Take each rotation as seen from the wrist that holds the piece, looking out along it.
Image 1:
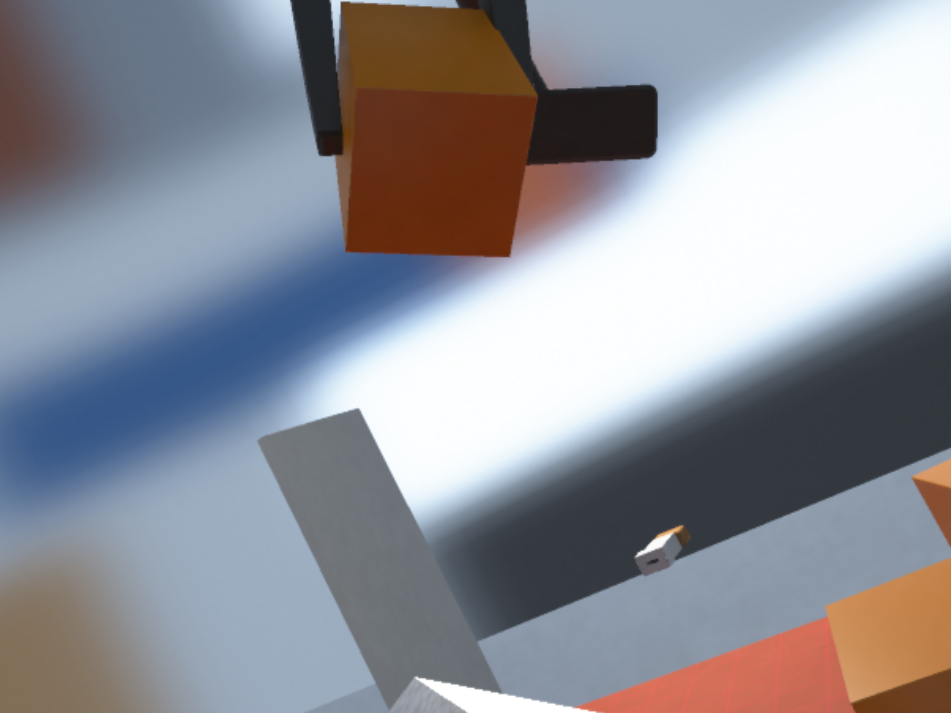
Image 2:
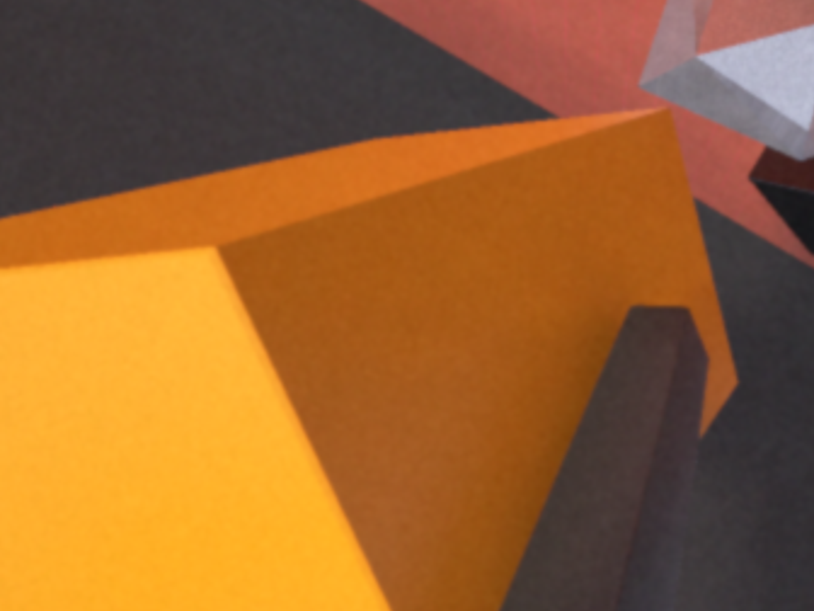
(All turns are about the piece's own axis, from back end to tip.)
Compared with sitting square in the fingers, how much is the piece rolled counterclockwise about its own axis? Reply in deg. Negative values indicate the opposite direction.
7
